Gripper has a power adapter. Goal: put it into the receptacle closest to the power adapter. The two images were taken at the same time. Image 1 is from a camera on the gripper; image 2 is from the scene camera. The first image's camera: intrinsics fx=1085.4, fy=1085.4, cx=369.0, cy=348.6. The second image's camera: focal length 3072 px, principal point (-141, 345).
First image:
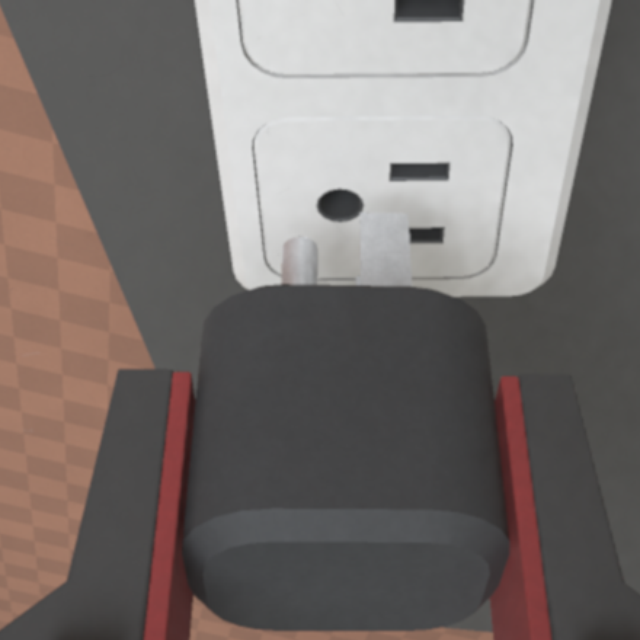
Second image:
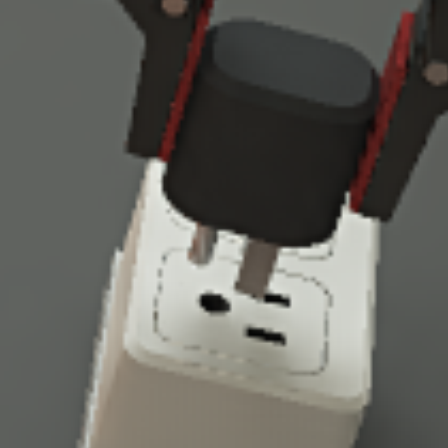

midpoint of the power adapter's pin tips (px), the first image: (343, 246)
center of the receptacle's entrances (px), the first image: (381, 205)
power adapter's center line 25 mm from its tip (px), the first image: (344, 397)
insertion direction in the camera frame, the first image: [-0.02, -0.80, 0.60]
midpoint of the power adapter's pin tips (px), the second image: (226, 269)
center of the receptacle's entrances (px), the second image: (242, 310)
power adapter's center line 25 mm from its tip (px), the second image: (258, 168)
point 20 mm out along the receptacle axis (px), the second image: (268, 232)
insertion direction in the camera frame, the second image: [-0.17, 0.76, 0.63]
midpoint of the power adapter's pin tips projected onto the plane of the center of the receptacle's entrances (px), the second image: (216, 301)
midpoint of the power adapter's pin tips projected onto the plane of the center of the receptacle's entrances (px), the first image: (342, 202)

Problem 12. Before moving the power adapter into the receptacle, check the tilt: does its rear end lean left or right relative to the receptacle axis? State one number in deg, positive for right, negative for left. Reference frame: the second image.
0

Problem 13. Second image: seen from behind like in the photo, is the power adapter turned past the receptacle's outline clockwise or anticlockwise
clockwise

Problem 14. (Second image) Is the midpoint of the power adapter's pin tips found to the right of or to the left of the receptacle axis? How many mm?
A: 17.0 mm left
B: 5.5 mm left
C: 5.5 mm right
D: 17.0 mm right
B

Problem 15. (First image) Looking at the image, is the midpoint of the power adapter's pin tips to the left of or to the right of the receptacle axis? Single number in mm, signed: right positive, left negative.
-5.5

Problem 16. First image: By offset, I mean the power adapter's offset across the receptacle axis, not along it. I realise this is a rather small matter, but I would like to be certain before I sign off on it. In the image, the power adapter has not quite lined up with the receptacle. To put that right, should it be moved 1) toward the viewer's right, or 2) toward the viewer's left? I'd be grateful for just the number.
1
